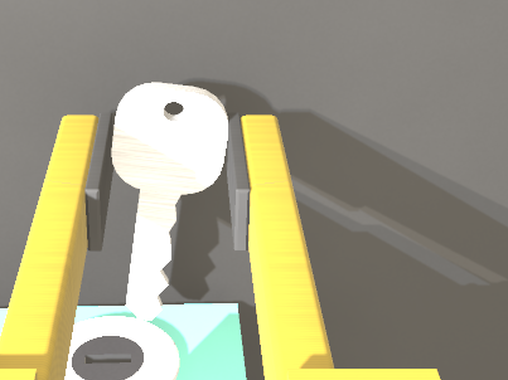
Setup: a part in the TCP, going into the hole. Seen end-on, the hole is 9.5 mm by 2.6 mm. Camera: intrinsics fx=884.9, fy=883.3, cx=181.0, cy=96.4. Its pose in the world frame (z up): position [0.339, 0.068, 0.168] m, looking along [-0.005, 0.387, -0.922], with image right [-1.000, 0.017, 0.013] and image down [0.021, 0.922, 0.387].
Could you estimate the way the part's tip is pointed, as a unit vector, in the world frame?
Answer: [0.14, 0.99, 0.01]

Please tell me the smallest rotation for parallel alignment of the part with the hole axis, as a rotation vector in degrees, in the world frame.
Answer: [0, 0, 8]

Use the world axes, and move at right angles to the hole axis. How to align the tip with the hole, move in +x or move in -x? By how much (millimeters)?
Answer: +x, 7.7 mm

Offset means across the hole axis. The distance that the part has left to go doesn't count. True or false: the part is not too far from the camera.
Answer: False

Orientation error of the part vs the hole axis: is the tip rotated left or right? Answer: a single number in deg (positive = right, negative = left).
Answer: -8

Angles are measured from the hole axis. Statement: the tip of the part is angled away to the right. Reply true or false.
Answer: false

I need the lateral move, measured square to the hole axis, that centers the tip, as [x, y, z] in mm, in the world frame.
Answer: [7.7, 0.0, 7.0]

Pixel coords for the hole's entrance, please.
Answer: (107, 358)

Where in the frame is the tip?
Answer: (145, 317)

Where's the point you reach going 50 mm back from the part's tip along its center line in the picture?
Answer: (175, 97)

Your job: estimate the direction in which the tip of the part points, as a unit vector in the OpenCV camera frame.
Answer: [-0.13, 0.92, 0.38]

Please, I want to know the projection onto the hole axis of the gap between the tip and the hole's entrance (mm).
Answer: 4.9 mm

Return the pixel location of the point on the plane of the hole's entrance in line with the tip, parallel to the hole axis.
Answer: (146, 336)

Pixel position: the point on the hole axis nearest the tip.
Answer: (106, 339)

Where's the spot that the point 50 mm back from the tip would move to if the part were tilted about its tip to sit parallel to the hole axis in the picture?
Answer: (136, 96)
